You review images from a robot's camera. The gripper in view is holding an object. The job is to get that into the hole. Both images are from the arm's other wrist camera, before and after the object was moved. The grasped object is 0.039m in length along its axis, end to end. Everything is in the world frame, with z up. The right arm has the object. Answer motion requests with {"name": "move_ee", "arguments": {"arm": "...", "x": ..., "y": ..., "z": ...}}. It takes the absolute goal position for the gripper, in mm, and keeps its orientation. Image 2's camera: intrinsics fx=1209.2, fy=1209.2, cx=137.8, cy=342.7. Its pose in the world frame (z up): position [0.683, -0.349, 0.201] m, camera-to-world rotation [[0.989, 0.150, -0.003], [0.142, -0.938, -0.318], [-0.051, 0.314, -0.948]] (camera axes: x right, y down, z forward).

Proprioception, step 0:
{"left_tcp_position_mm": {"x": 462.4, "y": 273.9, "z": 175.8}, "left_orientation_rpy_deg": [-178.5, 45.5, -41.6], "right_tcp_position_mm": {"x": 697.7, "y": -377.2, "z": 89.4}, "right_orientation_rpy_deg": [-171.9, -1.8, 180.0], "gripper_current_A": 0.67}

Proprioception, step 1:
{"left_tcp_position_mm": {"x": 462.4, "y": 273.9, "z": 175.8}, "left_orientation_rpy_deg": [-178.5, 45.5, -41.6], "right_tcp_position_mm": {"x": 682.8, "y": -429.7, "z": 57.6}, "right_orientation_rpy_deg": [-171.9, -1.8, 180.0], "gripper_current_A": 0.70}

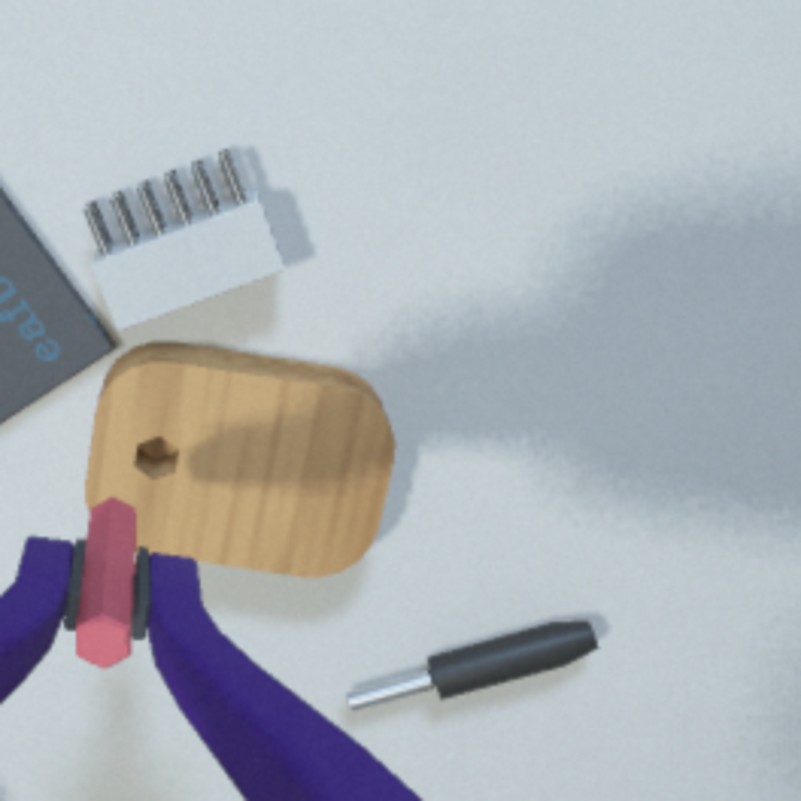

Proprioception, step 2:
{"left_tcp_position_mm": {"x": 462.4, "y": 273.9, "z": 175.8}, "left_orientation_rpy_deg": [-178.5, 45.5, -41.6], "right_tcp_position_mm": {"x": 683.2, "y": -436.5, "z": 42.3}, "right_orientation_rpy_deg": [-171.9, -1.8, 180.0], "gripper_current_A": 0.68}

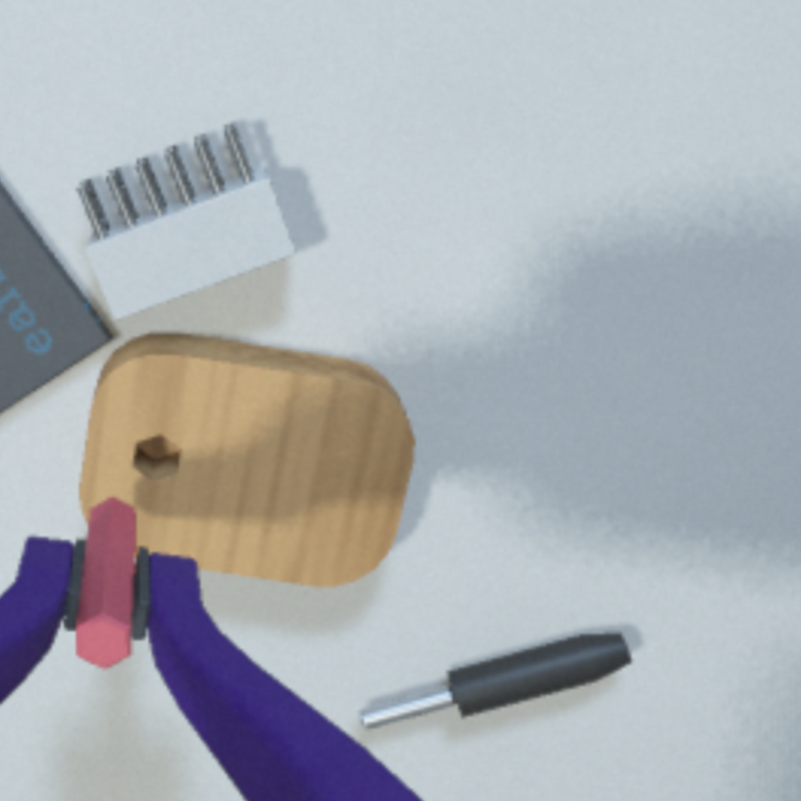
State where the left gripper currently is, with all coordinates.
{"x": 462.4, "y": 273.9, "z": 175.8}

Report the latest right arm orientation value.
[-171.9, -1.8, 180.0]

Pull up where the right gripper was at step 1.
{"x": 682.8, "y": -429.7, "z": 57.6}

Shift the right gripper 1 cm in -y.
{"name": "move_ee", "arguments": {"arm": "right", "x": 683.2, "y": -446.5, "z": 42.3}}
